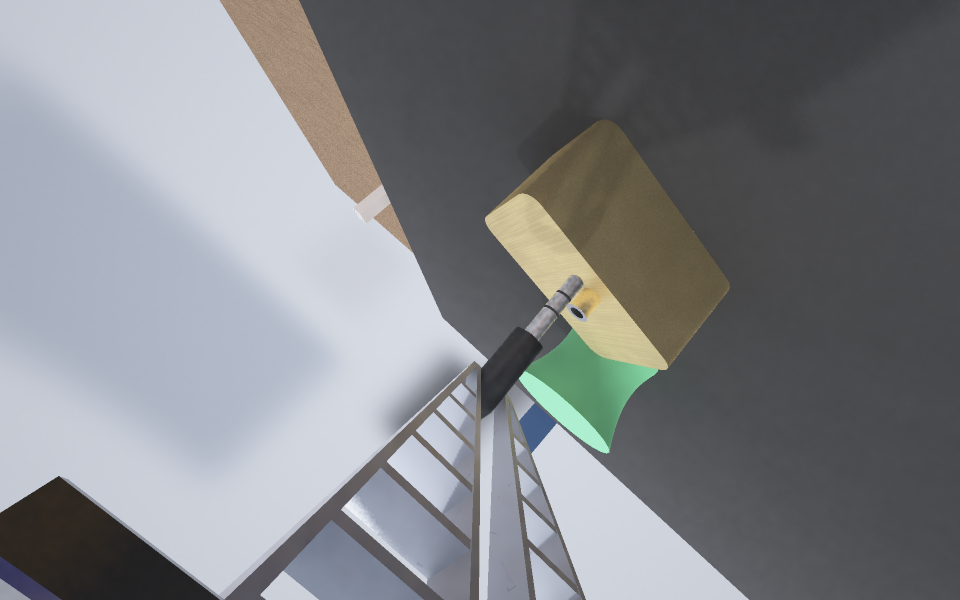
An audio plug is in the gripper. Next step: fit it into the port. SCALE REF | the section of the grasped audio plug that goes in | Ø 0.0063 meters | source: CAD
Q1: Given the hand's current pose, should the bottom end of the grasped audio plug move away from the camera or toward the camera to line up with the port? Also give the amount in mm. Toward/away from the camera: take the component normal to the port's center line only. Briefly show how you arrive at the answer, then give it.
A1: Tip at [577, 278], port at [576, 312]
Gap along the axis ≈ 1.7 mm
Pushed straight in, it lands at [580, 275]
Its miss has a component of 30.5 px toward the camera
Scale that way ≈ 0.99 px/mm
Offset = 30.5 / 0.99 = 30.8 mm
Answer: away, 30.8 mm
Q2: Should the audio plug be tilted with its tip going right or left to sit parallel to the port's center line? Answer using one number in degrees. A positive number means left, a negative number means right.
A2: -3
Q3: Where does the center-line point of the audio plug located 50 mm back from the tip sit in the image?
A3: [493, 381]
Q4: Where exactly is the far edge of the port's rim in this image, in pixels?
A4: [574, 314]
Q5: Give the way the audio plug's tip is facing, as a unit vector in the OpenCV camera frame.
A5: [0.65, -0.73, 0.23]
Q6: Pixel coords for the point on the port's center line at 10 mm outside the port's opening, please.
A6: [562, 328]
